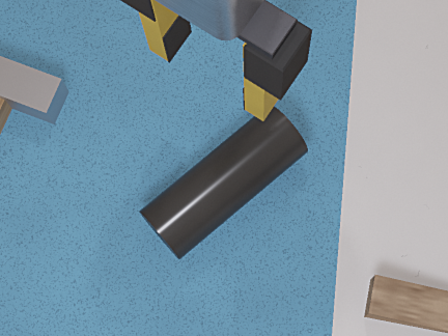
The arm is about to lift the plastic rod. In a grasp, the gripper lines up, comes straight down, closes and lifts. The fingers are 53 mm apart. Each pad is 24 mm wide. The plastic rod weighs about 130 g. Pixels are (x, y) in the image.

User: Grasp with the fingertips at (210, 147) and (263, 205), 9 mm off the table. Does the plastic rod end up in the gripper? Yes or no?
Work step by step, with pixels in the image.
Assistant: Way in: clear.
The fingers overlap it by 31 mm from their tips.
Width at the pads: 40 mm
Once gripped, the pads press on it head-on.
Weight: about 130 g
Center of mass: (224, 181), 10 mm horizontally from the middle of where it's gripped
The pads can hold that.
Answer: Yes
